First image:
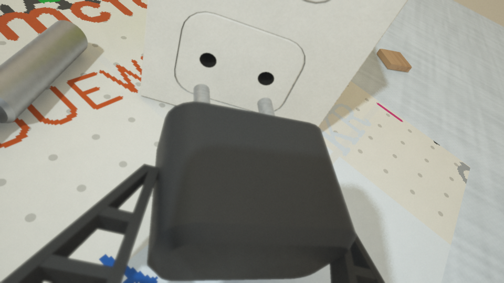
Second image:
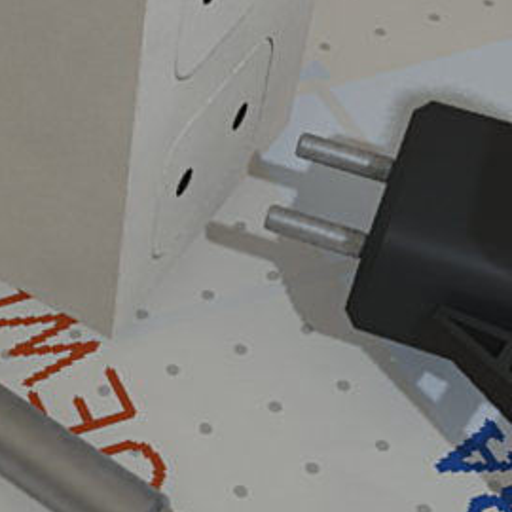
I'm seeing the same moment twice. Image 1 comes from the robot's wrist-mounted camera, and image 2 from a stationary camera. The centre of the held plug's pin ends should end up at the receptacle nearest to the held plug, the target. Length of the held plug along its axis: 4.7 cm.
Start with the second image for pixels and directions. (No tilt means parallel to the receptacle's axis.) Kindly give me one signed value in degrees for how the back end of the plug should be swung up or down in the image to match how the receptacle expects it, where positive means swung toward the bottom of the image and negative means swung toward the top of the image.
+7.9°
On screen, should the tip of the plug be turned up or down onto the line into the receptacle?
up
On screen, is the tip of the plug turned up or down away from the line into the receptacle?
down
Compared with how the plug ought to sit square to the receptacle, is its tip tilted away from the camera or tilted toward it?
Toward it
